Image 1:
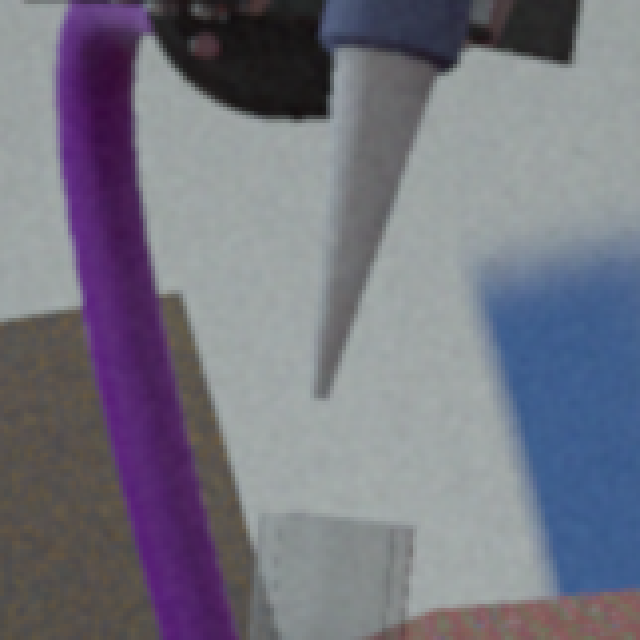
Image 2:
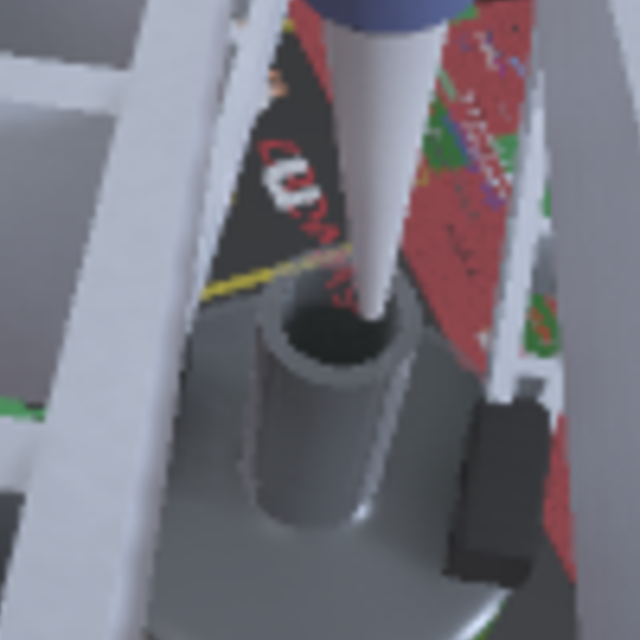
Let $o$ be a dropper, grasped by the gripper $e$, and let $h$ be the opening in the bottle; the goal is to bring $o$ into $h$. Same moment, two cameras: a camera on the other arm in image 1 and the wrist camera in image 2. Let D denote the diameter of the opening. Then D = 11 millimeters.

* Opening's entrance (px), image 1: (337, 518)
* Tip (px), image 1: (318, 398)
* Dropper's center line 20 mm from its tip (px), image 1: (358, 204)
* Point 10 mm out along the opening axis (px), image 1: (346, 415)
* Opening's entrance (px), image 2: (340, 314)
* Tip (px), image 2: (371, 311)
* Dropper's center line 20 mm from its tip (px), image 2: (379, 139)
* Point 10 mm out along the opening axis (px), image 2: (350, 261)
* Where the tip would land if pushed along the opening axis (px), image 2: (357, 373)
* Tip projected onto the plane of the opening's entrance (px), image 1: (308, 514)

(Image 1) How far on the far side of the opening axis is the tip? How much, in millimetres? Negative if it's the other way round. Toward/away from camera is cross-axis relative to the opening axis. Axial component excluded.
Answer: 5.6

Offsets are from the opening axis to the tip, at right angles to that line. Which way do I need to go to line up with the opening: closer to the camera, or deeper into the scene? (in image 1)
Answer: Closer to the camera.

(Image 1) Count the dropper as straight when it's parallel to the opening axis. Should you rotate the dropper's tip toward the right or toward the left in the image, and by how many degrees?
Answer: Toward the right, 7°

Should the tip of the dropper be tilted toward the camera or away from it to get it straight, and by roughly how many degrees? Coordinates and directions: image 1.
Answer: Toward the camera, 13°

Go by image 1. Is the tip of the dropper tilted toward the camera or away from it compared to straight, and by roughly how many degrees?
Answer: Away from the camera, 13°
